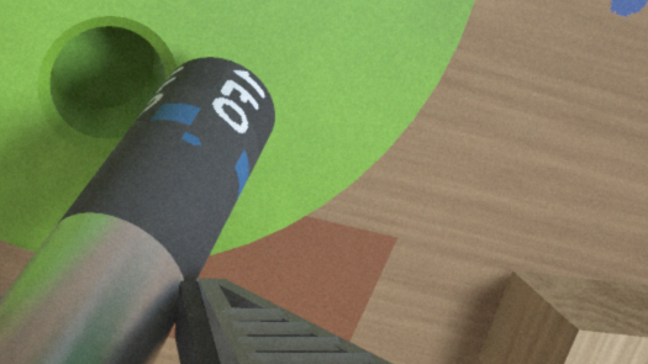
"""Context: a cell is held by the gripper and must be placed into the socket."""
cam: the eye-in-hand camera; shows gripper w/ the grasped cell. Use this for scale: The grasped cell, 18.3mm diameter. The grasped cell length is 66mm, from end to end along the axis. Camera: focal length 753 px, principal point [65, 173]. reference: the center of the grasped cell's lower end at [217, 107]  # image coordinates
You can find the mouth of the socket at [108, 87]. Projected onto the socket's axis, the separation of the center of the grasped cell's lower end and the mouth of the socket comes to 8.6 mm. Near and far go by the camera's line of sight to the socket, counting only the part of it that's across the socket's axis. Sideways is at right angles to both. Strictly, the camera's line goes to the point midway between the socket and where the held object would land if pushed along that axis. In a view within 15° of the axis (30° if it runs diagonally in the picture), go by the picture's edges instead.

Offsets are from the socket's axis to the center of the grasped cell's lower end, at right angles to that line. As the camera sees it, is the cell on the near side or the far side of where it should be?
the far side
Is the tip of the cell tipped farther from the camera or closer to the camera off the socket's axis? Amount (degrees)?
4° closer
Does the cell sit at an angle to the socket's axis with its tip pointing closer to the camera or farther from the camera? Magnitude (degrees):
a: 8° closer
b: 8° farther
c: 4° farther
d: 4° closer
d
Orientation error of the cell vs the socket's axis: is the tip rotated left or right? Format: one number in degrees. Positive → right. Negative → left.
32
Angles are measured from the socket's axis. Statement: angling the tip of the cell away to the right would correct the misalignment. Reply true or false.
false
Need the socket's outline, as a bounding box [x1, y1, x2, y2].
[49, 28, 167, 142]
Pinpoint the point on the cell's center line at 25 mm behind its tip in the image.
[159, 201]
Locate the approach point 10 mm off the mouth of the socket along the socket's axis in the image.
[111, 104]
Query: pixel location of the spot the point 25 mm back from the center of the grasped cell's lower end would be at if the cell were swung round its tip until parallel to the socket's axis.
[254, 165]
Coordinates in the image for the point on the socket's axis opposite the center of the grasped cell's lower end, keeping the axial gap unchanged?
[111, 101]
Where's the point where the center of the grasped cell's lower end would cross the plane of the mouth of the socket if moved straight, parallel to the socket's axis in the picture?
[208, 93]
